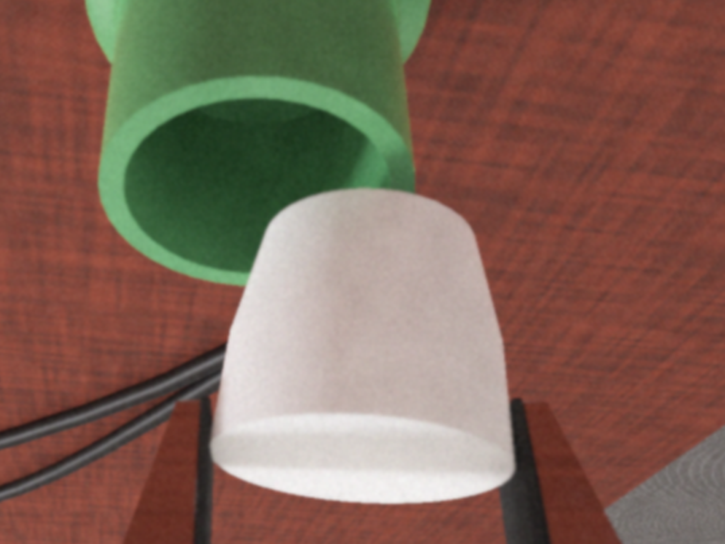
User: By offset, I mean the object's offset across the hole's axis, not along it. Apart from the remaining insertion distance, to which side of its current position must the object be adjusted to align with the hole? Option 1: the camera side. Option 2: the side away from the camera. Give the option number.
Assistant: 1
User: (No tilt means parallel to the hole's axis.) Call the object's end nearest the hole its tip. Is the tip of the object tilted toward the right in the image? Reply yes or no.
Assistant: yes
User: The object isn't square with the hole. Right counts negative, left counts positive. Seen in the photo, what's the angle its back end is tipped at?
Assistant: 6°
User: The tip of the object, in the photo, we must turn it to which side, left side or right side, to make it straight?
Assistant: left
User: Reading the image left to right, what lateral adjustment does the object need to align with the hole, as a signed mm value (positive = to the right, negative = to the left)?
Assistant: -13.9 mm
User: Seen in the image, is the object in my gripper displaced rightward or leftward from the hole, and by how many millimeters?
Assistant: Rightward, 13.9 mm
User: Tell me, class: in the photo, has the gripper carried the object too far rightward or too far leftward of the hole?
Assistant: It has carried it too far rightward.
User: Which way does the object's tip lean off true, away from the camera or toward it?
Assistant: Toward
